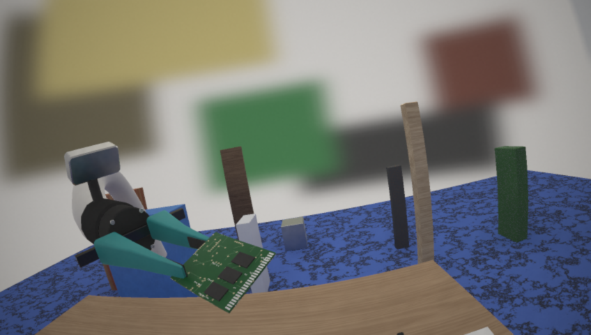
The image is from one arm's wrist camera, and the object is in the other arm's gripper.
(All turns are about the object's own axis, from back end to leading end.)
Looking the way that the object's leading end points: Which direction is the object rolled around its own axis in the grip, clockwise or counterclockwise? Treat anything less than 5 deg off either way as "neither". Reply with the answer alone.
clockwise
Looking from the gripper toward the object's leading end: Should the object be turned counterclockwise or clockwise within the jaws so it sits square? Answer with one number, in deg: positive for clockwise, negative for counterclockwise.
-17.0
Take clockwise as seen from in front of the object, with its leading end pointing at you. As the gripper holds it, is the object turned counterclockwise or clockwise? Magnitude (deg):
counterclockwise, 17.0 deg
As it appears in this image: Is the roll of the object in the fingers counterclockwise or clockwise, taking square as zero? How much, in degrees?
counterclockwise, 17.0 deg
